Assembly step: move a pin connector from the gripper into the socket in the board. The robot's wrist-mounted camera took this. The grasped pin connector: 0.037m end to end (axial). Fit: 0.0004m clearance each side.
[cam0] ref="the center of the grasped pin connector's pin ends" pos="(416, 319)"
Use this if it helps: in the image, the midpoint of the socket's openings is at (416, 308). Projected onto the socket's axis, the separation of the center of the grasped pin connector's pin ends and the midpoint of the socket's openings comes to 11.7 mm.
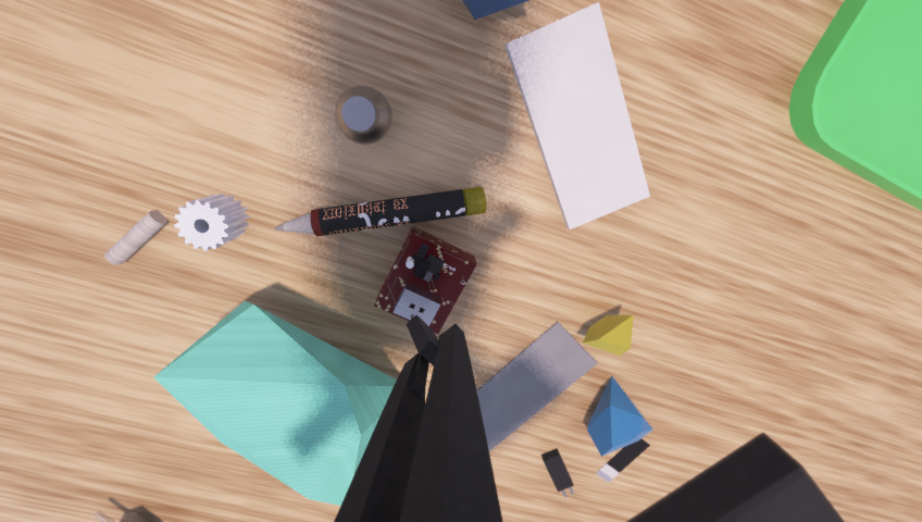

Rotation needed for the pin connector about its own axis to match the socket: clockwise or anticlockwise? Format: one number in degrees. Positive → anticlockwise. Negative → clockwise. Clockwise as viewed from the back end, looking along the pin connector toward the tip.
+23
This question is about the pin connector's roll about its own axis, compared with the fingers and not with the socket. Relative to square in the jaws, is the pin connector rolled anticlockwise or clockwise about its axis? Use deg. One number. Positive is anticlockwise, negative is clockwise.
-1
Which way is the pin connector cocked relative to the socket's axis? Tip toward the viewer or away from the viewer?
Away
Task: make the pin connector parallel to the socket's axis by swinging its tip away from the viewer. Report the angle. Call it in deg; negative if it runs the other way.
-5
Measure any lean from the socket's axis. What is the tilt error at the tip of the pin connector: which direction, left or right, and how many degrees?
Left, 12°
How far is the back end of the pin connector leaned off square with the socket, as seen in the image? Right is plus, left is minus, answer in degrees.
12°
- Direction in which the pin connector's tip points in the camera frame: [-0.28, -0.23, 0.93]
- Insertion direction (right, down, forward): [-0.07, -0.29, 0.95]
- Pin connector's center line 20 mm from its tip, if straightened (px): (414, 340)
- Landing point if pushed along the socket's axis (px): (416, 309)
